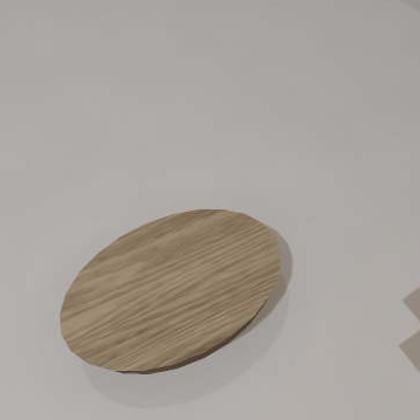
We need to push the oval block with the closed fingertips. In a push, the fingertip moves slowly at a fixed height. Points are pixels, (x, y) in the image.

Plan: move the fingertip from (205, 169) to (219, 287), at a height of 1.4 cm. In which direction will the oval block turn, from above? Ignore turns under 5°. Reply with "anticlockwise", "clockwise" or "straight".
clockwise
